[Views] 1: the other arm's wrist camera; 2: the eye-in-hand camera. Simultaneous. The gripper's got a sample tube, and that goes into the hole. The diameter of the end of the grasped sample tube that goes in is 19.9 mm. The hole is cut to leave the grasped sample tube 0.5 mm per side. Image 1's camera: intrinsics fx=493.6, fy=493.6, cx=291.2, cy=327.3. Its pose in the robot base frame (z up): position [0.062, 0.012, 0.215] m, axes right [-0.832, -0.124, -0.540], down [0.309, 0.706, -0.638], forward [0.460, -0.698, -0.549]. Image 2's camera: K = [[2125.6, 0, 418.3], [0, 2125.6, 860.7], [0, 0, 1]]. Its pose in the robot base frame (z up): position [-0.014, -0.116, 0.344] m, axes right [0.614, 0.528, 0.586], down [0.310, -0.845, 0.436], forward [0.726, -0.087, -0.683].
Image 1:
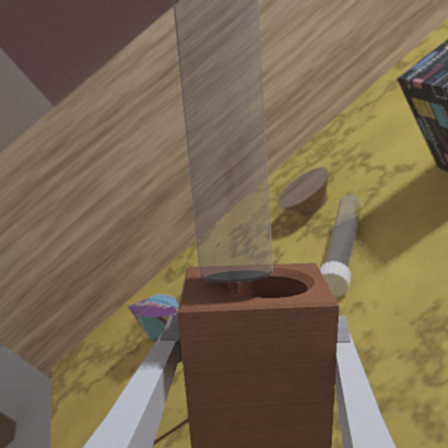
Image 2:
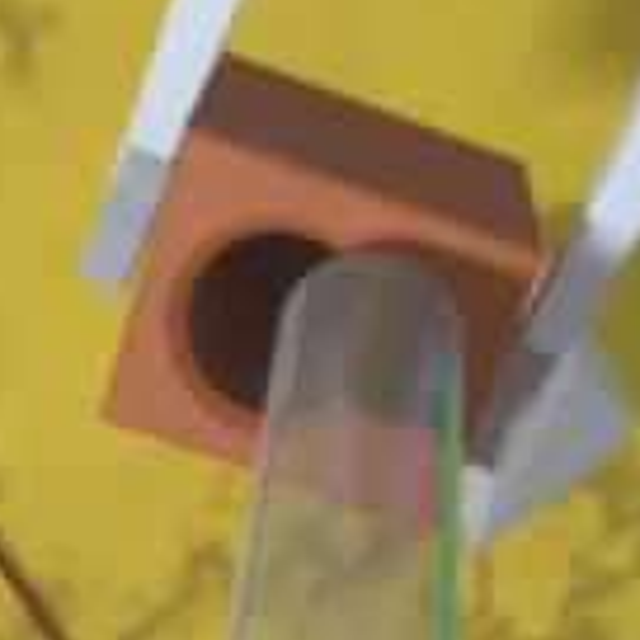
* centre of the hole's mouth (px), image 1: (271, 281)
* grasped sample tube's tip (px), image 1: (236, 276)
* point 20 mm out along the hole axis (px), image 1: (270, 211)
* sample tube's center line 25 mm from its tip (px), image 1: (229, 180)
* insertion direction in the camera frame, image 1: [-0.01, 0.90, 0.43]
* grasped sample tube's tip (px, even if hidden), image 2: (372, 335)
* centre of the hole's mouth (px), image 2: (278, 330)
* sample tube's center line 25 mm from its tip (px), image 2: (361, 443)
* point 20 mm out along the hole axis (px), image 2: (267, 383)
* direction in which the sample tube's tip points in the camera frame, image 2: [0.03, -0.62, 0.78]
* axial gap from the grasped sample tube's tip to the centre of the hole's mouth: 3 mm
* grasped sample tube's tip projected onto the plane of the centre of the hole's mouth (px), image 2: (372, 326)
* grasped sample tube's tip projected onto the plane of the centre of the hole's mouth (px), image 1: (237, 287)
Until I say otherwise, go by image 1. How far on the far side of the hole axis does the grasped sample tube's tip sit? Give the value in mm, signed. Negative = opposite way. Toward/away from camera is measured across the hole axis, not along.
-4
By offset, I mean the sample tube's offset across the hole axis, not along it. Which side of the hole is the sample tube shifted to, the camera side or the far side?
The camera side, 4 mm.
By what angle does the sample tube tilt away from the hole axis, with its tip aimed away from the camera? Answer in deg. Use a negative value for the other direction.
-9
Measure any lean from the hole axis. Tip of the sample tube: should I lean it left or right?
Left.
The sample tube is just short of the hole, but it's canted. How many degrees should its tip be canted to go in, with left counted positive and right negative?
+2°
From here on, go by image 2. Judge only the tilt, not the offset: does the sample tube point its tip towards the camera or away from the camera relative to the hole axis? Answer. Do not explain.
towards
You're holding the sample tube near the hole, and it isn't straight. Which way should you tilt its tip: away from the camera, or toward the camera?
away
